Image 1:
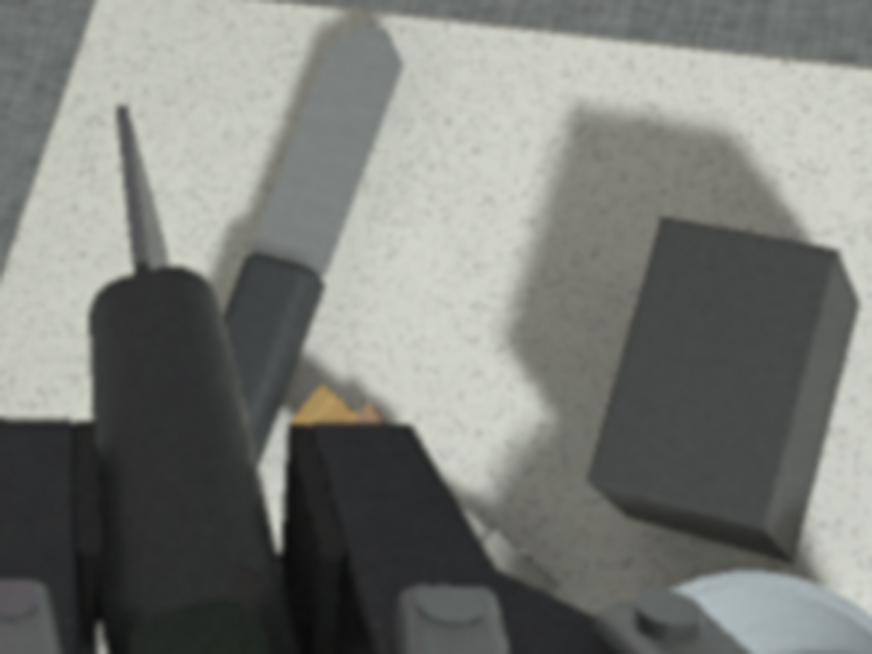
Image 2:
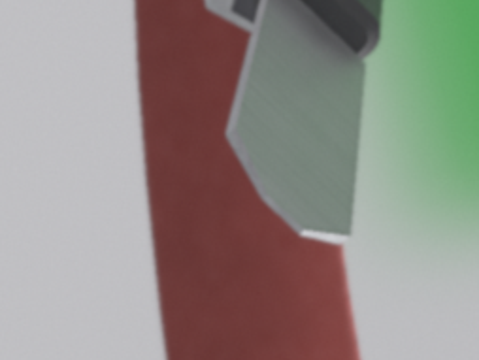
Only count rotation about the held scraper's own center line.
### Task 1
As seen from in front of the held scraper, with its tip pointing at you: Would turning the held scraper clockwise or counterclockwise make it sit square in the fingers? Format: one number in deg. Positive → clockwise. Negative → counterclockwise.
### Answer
-16.1

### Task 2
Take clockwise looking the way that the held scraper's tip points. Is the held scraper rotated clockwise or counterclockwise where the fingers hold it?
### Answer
counterclockwise

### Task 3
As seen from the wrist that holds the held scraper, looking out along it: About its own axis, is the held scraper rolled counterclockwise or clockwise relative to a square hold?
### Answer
counterclockwise
